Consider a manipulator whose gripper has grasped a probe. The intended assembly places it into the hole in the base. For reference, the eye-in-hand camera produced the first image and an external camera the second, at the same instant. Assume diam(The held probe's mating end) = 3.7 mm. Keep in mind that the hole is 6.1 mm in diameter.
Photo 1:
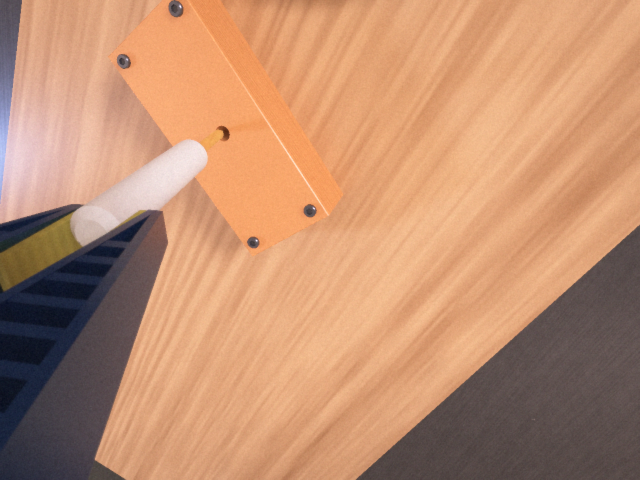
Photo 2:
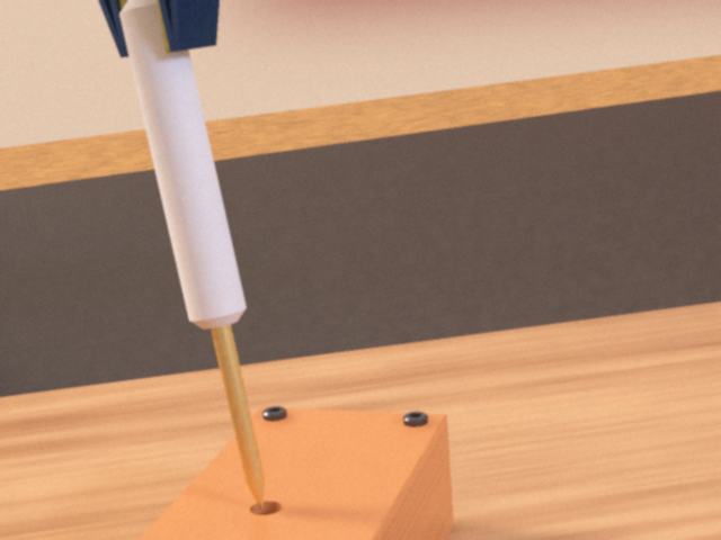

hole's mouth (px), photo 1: [222, 133]
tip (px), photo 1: [222, 131]
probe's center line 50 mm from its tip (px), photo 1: [176, 168]
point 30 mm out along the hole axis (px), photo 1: [180, 152]
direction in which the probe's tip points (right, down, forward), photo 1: [0.06, -0.45, 0.89]
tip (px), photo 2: [261, 508]
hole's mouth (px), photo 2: [266, 508]
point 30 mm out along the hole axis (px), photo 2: [250, 355]
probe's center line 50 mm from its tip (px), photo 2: [202, 245]
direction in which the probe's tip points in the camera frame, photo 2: [0.21, 0.97, 0.11]
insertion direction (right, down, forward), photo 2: [0.07, 0.96, 0.27]
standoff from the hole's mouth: 0.0002 m
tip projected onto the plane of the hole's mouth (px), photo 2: [261, 509]
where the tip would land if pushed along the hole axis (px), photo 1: [222, 131]

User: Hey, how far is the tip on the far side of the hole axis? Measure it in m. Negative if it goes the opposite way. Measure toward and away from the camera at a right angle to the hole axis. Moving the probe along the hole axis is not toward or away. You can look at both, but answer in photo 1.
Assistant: -0.0005

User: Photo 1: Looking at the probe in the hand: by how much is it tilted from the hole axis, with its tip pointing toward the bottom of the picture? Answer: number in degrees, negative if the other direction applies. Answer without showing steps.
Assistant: -5

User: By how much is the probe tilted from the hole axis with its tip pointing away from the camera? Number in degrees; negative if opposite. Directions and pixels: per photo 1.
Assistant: 11

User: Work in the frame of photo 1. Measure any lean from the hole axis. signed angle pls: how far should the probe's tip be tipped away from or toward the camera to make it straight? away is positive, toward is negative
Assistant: -11°

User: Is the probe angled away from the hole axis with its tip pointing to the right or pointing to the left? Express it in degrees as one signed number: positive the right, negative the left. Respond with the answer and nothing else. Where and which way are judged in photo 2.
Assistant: 7

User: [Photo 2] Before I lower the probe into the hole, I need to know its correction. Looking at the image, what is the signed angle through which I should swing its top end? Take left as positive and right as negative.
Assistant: -7°

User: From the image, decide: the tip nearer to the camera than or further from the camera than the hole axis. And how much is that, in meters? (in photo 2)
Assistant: nearer, 0.0004 m
